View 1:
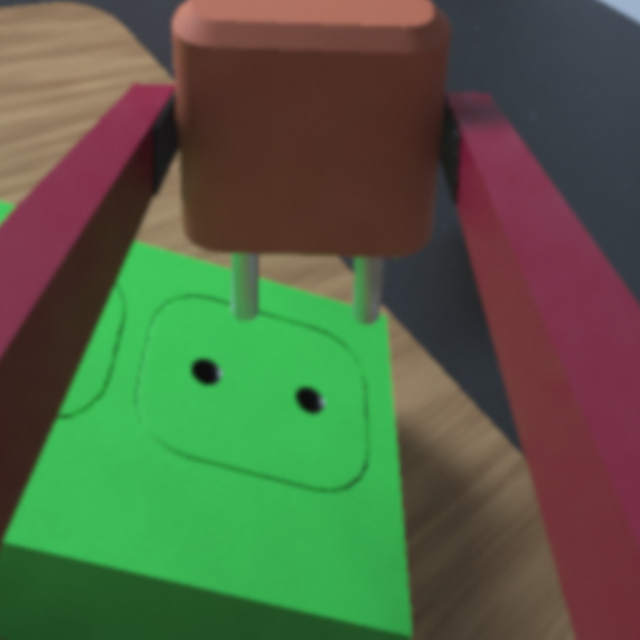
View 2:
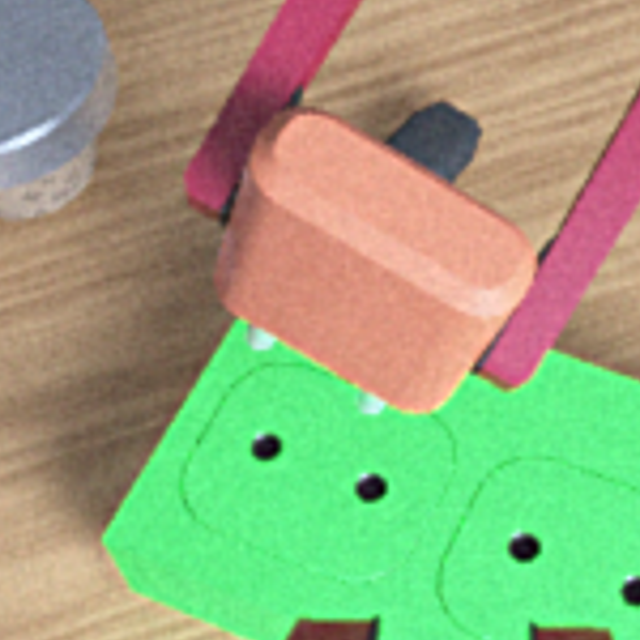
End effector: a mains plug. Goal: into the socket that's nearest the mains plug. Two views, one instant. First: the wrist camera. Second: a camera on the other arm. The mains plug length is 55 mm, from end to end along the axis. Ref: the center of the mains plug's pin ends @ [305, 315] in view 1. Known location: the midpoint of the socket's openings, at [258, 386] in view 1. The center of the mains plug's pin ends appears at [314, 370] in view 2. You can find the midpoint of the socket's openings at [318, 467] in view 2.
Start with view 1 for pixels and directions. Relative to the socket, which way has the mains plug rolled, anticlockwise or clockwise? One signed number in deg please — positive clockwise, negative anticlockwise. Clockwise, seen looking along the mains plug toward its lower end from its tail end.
+1.3
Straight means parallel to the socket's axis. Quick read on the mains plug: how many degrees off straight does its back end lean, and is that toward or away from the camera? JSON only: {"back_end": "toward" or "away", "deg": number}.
{"back_end": "toward", "deg": 7.2}
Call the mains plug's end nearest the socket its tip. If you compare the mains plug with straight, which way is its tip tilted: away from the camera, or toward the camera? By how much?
Away from the camera, 7.2 degrees
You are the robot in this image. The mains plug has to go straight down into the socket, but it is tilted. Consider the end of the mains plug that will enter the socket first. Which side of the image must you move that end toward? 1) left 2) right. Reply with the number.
1
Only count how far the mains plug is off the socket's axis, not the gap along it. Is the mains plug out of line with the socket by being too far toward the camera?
Yes
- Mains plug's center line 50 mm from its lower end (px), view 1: [311, 40]
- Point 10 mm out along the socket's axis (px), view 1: [279, 346]
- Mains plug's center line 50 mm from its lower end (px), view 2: [390, 221]
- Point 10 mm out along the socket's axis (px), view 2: [309, 437]
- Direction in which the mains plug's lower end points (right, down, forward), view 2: [-0.29, 0.36, 0.89]
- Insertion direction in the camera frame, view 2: [0.03, 0.51, 0.86]
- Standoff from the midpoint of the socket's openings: 23 mm
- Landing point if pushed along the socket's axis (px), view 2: [333, 442]
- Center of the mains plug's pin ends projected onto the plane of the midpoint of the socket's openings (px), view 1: [255, 410]
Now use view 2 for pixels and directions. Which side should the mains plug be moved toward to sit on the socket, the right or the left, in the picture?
left
